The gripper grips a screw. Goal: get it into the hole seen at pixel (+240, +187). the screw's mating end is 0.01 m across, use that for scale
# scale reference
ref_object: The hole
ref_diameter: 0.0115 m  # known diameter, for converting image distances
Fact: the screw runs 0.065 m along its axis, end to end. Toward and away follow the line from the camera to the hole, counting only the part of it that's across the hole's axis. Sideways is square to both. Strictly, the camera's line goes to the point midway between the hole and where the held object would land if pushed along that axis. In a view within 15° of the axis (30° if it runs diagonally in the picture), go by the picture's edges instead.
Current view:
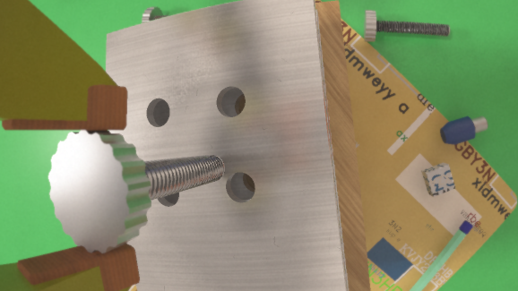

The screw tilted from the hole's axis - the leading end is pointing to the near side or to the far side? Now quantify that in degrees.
1.3° to the near side
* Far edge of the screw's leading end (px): [202, 172]
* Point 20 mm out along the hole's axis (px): [221, 197]
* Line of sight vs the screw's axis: 24.6°
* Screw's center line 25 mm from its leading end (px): [179, 174]

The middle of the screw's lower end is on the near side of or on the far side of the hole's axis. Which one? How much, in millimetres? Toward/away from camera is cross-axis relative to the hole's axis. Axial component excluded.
5.8 mm to the far side

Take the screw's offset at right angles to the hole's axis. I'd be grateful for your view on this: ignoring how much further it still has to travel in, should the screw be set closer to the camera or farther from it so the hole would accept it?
closer
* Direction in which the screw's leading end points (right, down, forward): [0.04, 0.02, 1.00]
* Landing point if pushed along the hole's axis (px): [216, 166]
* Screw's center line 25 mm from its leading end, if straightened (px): [182, 176]

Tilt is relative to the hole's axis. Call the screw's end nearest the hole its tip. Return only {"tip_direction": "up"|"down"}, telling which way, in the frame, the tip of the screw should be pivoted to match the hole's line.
{"tip_direction": "up"}

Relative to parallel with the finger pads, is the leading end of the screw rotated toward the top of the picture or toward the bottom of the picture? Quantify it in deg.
1.4° down
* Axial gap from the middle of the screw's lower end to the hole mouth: 3.3 mm
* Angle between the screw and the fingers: 17.8°
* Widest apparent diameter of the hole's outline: 31 px
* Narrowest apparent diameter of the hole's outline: 29 px
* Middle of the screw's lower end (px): [213, 167]
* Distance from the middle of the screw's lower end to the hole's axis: 11.9 mm
